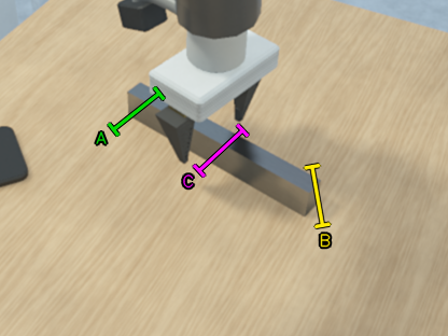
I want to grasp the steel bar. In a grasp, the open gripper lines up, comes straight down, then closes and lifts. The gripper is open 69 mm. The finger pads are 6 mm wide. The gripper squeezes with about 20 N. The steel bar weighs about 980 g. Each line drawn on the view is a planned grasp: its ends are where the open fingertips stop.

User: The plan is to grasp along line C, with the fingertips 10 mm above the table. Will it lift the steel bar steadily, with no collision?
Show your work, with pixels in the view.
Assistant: Open fingertips: (199, 170) and (242, 130)
Way in: clear.
The fingers overlap it by 22 mm from their tips.
Width at the pads: 18 mm
Once gripped, the pads press on it head-on.
Weight: about 980 g
Center of mass: (217, 145), 3 mm horizontally from the middle of where it's gripped
The pads can hold that.
Answer: Yes
